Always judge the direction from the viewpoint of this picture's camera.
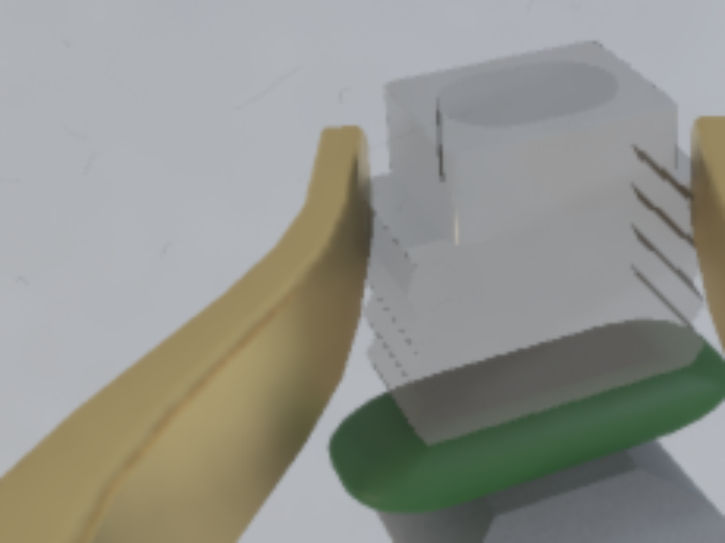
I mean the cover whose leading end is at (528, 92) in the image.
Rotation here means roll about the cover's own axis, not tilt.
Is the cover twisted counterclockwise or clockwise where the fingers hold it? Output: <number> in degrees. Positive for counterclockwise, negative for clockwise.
24.1
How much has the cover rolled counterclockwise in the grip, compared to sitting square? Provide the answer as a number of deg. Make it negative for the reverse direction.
24.1
